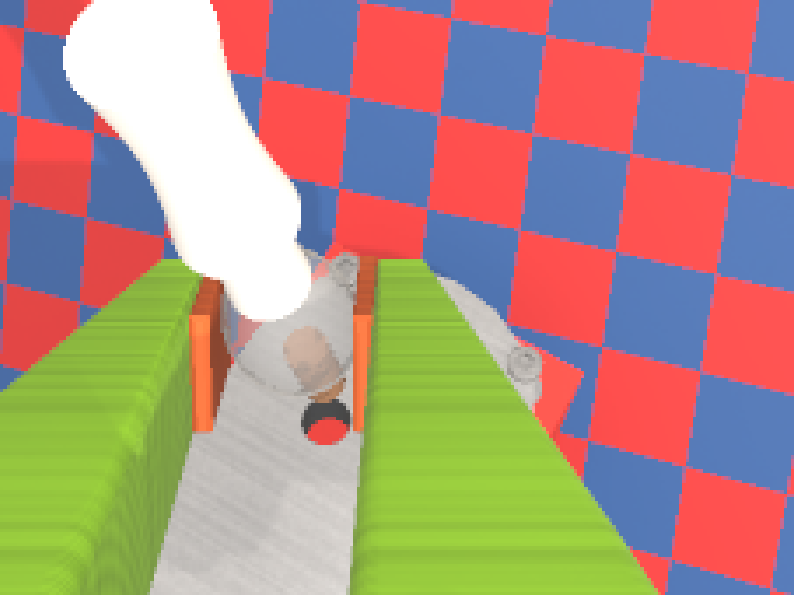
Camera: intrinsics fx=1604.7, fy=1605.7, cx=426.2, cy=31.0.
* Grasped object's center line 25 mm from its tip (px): (274, 288)
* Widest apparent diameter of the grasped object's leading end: 44 px
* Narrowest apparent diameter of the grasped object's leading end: 39 px
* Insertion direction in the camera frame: [0.00, 0.56, 0.83]
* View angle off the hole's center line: 21 degrees
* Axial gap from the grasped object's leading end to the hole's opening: 6.1 mm
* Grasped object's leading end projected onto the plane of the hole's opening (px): (327, 402)
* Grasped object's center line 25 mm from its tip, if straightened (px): (311, 287)
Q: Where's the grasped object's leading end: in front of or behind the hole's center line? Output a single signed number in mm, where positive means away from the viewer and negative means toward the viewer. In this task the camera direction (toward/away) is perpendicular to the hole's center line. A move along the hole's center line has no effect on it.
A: 2.2
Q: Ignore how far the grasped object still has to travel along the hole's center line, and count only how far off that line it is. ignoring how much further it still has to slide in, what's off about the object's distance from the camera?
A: it's too far
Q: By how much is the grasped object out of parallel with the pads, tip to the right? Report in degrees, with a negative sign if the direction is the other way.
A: 9
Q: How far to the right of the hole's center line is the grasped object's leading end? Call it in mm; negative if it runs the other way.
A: 0.4
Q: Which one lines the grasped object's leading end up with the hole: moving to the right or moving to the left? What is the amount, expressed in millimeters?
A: 0.4 mm left
